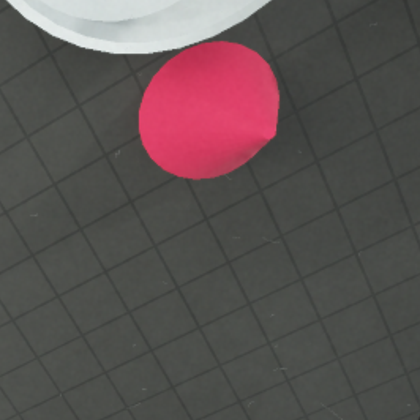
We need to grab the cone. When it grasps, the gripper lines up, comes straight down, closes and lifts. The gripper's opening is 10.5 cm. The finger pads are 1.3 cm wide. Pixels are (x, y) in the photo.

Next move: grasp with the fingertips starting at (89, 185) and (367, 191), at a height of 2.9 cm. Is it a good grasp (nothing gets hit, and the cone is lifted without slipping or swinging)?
No
